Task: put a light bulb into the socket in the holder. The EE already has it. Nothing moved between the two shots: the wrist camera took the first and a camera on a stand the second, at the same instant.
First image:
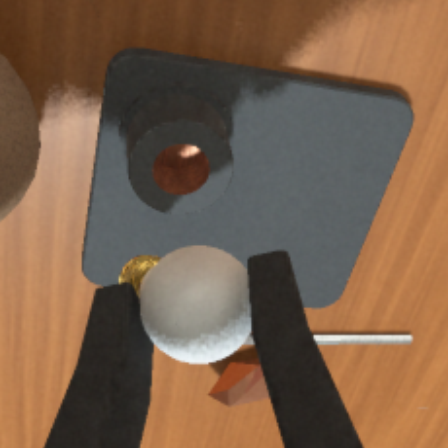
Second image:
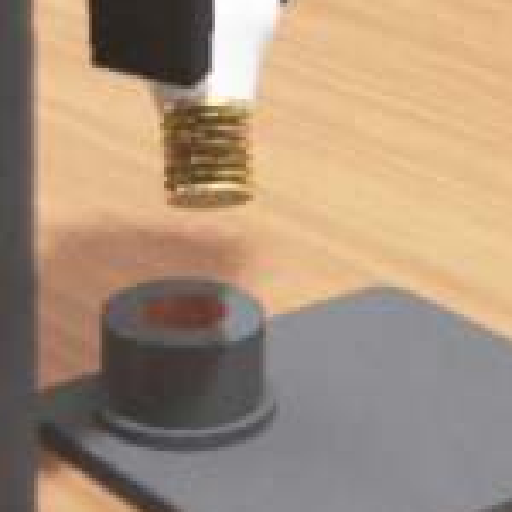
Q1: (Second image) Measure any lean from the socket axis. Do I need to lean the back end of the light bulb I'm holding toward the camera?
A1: Yes.
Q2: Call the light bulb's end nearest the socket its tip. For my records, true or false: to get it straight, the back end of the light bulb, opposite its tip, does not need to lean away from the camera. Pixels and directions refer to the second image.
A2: True
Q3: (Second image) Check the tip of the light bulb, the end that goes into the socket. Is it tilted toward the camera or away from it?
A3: Toward the camera
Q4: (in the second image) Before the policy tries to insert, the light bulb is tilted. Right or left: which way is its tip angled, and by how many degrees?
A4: Right, 4 degrees
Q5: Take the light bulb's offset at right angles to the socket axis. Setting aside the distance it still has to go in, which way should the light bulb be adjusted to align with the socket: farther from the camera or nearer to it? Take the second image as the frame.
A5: Farther
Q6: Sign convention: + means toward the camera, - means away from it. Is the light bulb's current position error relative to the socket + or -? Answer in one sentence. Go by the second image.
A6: The error is +.
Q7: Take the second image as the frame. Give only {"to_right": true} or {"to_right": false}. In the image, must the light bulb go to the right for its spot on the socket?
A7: {"to_right": false}
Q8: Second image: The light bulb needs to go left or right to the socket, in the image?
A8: Left
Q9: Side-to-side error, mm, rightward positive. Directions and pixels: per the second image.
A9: 4 mm
